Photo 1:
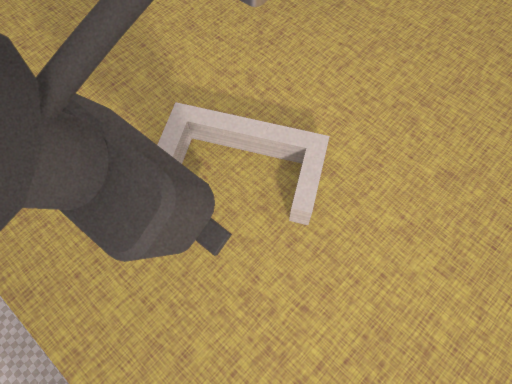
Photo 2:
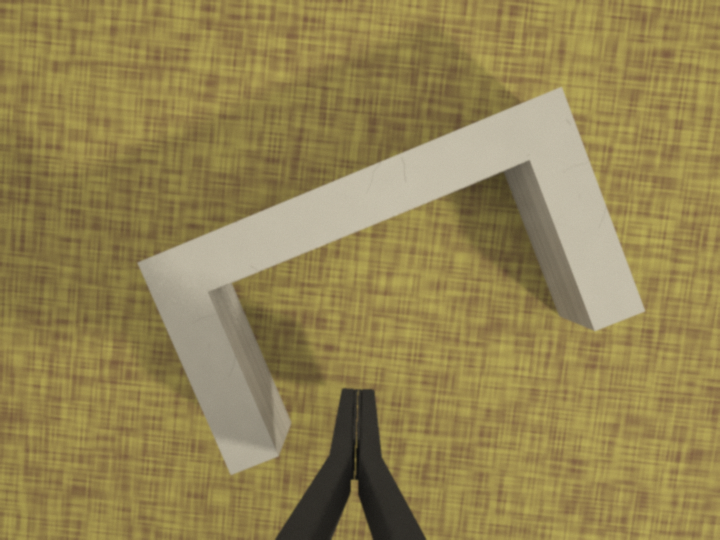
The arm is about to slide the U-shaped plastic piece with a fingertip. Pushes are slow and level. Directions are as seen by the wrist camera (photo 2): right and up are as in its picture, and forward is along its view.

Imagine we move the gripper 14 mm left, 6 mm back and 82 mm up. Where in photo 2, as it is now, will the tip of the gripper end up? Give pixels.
[313, 152]

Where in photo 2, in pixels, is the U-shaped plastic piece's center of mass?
[375, 249]

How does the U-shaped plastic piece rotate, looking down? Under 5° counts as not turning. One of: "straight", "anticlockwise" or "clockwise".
clockwise

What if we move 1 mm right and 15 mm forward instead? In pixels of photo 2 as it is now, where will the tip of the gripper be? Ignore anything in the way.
[359, 397]

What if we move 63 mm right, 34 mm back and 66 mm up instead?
[602, 189]
